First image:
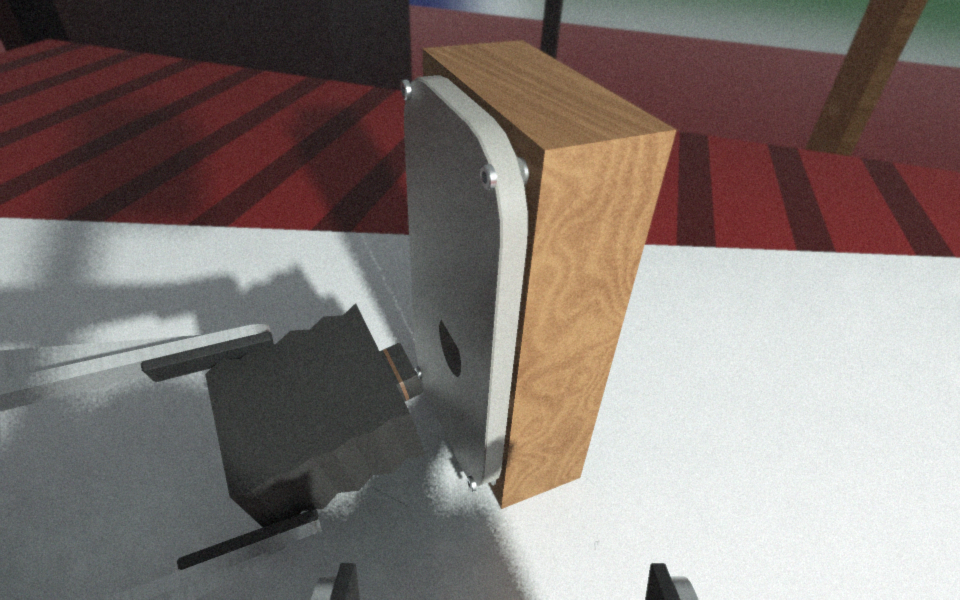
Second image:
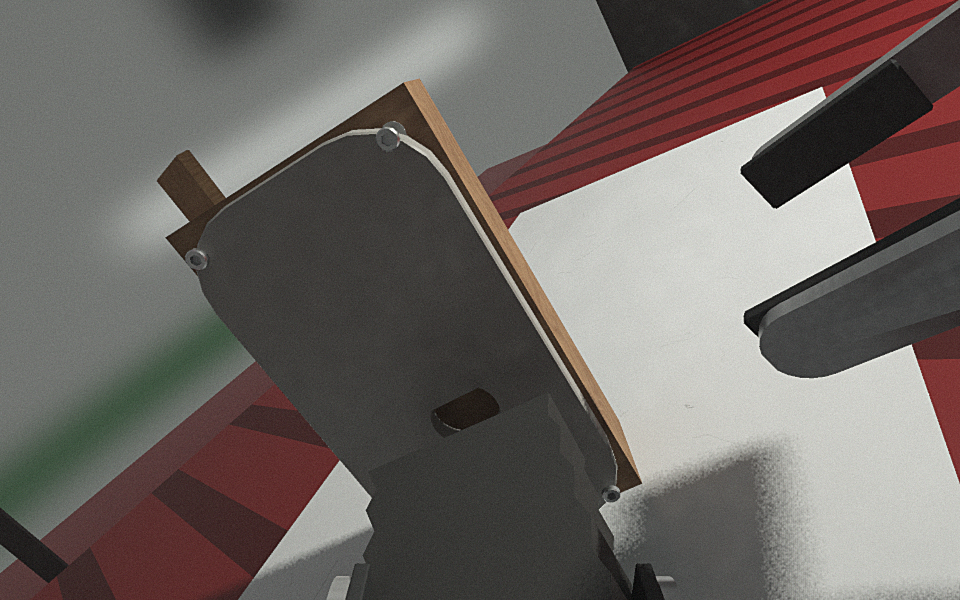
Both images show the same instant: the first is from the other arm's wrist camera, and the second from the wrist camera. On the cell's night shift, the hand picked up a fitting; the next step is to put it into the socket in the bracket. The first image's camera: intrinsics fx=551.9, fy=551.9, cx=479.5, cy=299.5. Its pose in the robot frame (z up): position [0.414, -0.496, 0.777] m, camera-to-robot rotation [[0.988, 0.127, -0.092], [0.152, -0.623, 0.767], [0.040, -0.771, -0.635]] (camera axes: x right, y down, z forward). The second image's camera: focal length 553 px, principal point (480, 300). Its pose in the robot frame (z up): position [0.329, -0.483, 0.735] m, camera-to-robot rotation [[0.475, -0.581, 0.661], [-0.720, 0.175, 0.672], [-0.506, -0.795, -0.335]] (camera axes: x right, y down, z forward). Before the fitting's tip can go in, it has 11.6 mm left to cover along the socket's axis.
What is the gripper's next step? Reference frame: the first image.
Swing the fitting's back end 9° toward the top of the picture and 6° nearer to the camera, pivoting on its tip. Roll it 5° anticlockwise, as seen from its back end. Move the fitting 2.2 mm toward the top of the picture and 2.0 mm further from the camera. Then guide it straight in.
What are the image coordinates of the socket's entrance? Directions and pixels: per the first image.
(449, 347)
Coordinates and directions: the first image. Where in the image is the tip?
(411, 367)
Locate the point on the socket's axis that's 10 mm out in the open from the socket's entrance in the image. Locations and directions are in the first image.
(413, 357)
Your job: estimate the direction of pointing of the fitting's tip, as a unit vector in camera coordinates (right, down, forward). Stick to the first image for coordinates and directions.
[0.89, -0.40, 0.24]
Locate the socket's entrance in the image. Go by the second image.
(465, 415)
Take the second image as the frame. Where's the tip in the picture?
(476, 443)
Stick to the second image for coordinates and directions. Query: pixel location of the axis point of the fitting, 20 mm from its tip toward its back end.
(489, 527)
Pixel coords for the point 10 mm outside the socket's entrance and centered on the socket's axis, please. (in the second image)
(463, 443)
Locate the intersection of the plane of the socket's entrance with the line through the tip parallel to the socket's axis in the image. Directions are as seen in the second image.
(476, 410)
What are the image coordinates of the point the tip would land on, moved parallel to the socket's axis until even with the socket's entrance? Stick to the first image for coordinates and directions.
(453, 355)
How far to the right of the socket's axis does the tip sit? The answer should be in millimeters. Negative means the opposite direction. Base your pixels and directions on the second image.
2.5
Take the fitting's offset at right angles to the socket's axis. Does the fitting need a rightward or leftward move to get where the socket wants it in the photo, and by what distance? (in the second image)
Leftward, 2.5 mm
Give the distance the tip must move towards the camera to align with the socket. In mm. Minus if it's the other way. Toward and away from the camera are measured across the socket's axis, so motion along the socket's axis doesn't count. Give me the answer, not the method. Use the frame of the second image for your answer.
-1.5
